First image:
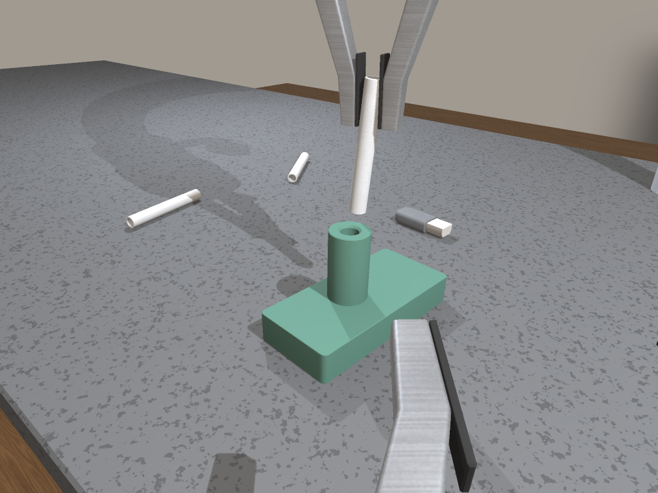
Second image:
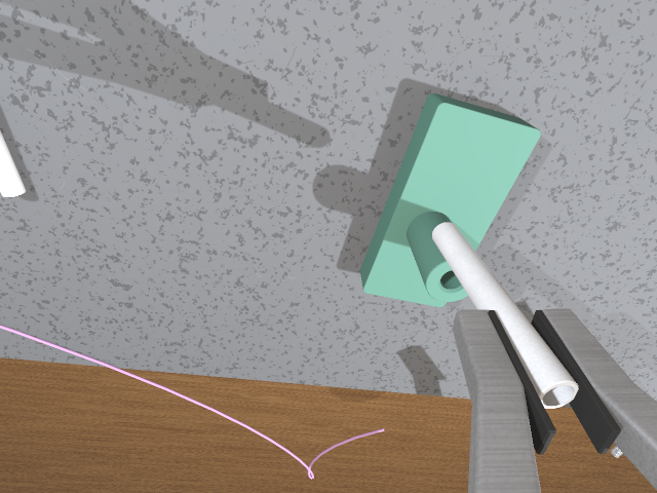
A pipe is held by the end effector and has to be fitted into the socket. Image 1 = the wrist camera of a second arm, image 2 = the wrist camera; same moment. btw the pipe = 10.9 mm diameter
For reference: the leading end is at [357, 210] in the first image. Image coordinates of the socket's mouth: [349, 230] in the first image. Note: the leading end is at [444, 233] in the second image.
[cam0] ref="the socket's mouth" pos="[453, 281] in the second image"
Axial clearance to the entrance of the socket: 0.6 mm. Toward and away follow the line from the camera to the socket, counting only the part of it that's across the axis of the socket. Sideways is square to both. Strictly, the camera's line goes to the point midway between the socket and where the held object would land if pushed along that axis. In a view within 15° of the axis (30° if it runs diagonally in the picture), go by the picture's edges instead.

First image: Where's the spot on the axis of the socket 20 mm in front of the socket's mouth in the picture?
[351, 198]
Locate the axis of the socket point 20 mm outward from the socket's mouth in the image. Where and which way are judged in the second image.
[467, 311]
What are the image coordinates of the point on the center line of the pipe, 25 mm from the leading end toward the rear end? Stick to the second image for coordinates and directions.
[468, 267]
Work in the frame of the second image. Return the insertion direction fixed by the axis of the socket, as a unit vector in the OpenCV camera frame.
[-0.03, -0.55, 0.84]
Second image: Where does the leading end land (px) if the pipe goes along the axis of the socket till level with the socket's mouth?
[444, 232]
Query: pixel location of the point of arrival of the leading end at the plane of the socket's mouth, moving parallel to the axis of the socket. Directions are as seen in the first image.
[357, 211]
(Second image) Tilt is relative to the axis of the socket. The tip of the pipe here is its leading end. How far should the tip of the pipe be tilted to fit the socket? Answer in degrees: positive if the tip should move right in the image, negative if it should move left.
+4°
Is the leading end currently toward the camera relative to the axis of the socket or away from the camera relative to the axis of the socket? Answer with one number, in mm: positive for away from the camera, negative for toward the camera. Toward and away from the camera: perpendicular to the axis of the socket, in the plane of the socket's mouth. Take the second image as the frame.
-27.3
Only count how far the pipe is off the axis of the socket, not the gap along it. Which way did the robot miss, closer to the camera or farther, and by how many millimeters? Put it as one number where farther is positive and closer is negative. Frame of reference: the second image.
-27.3 mm
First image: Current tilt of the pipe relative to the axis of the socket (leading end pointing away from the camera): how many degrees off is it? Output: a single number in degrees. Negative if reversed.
1
